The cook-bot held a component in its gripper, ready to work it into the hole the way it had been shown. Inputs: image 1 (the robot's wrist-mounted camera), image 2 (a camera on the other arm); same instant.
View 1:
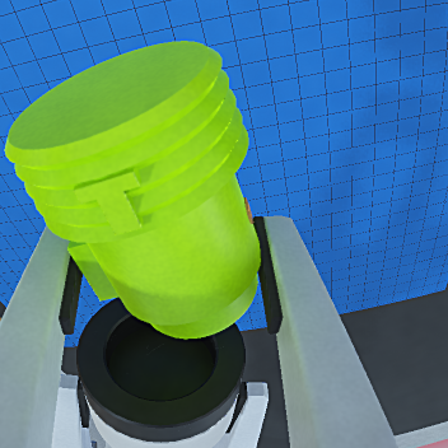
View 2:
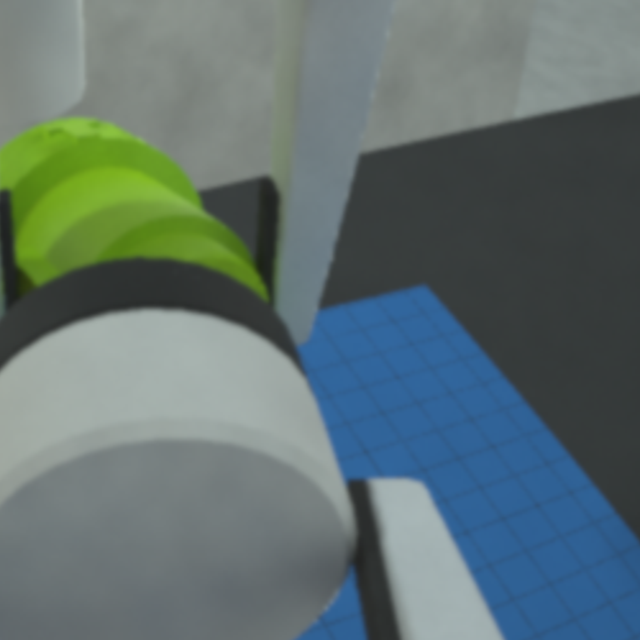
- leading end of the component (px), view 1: [202, 294]
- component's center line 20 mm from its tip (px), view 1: [161, 209]
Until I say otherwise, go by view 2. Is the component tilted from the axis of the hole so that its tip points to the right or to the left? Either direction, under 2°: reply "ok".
right
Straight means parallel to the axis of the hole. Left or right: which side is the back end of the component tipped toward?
Left
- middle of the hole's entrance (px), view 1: [160, 350]
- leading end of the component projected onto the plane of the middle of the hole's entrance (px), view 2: [211, 419]
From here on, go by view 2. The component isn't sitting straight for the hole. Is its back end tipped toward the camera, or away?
Away
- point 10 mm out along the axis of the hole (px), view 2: [130, 339]
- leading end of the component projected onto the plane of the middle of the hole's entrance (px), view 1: [199, 336]
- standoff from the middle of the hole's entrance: 13.9 mm
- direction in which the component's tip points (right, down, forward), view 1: [0.36, 0.85, 0.39]
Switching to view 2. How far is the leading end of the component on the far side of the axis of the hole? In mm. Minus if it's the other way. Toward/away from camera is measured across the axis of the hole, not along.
+4.3
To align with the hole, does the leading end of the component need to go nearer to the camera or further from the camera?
nearer
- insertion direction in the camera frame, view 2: [0.09, 0.55, -0.83]
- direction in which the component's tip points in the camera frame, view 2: [0.43, 0.39, -0.82]
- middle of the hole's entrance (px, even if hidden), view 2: [137, 398]
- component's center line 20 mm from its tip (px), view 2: [123, 276]
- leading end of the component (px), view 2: [194, 340]
